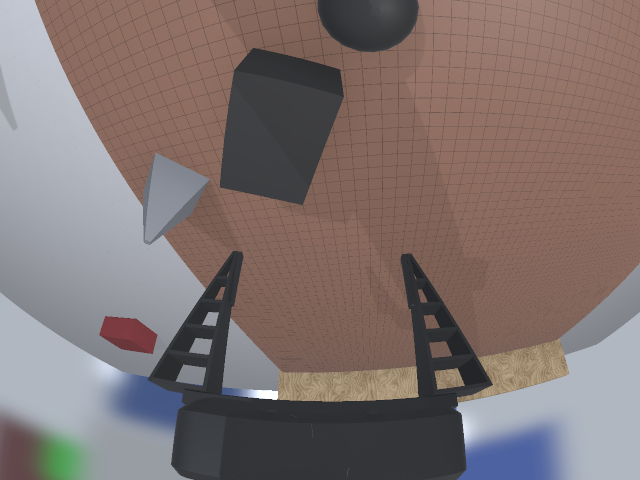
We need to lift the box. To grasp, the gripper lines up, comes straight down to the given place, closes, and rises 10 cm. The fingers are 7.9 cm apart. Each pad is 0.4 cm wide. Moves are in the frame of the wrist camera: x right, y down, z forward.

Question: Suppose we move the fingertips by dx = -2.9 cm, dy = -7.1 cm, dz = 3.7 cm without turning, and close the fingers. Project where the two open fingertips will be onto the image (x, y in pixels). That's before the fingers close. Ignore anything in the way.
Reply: (218, 143) and (338, 141)

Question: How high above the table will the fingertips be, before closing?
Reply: 4.8 cm

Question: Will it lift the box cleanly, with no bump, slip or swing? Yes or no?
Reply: Yes
